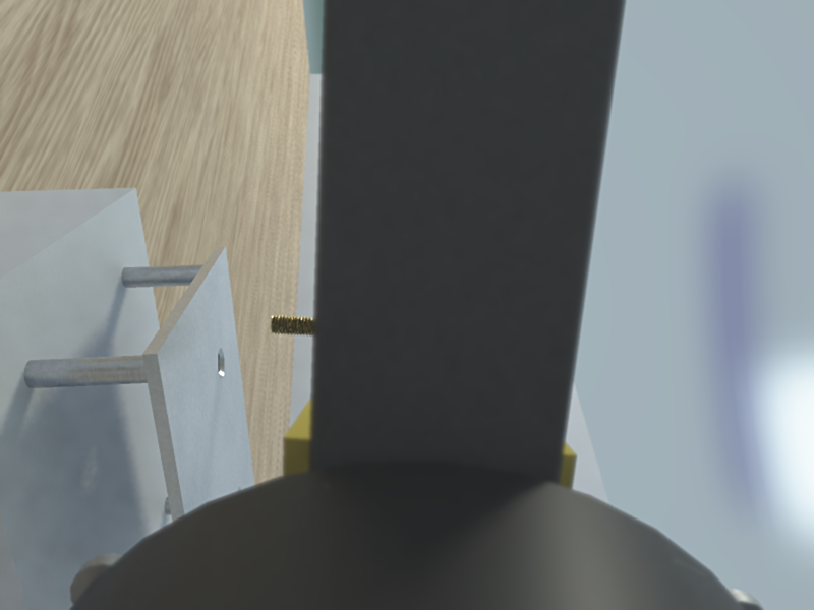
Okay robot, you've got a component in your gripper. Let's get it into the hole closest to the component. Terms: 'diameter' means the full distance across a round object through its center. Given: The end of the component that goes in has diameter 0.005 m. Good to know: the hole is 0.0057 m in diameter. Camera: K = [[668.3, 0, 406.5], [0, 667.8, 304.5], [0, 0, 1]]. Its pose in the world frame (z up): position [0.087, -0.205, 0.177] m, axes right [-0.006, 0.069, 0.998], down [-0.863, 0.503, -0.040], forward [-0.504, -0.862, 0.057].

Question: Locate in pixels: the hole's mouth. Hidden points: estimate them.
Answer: (221, 363)

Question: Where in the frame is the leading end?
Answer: (271, 324)

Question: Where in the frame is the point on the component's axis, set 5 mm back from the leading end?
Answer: (291, 325)

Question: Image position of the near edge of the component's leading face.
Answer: (269, 324)

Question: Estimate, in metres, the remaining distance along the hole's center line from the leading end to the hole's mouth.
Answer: 0.011 m

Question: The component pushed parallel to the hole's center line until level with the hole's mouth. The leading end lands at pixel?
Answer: (227, 326)

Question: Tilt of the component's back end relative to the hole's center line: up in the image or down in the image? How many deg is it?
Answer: Down, 6°

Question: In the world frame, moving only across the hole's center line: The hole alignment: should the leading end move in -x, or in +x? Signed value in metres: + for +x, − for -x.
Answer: -0.003

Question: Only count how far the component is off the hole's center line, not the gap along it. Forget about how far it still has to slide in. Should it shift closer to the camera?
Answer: Yes

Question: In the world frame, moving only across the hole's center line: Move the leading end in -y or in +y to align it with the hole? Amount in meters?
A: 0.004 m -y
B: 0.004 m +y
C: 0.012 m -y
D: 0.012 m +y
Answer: D

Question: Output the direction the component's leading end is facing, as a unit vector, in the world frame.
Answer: [0.07, -0.09, -0.99]

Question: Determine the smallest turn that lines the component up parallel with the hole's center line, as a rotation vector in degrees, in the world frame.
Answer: [5, 4, 0]

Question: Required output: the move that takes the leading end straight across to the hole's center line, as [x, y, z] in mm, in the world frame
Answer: [-3.1, 11.6, 0.0]

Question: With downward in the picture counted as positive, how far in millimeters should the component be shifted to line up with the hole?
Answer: +9 mm

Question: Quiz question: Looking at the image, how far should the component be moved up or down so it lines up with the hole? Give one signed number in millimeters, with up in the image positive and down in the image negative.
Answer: -9 mm
